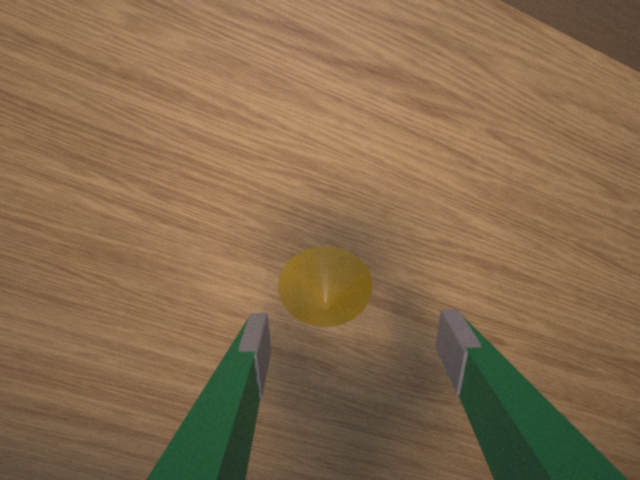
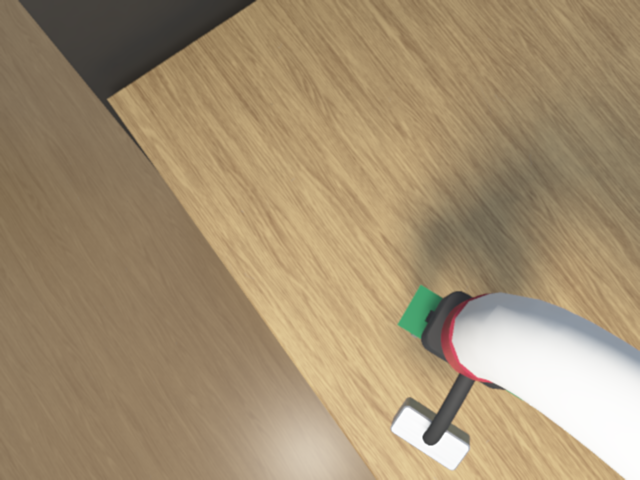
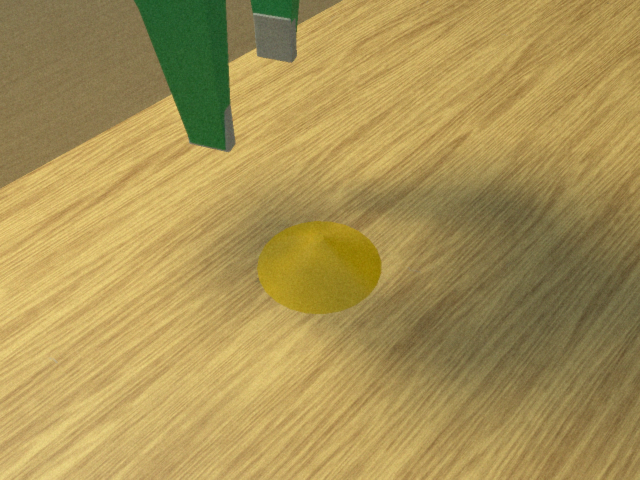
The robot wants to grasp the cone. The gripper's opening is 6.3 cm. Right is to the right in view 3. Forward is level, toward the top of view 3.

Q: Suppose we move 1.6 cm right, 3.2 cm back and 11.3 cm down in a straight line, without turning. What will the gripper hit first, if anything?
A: The cone
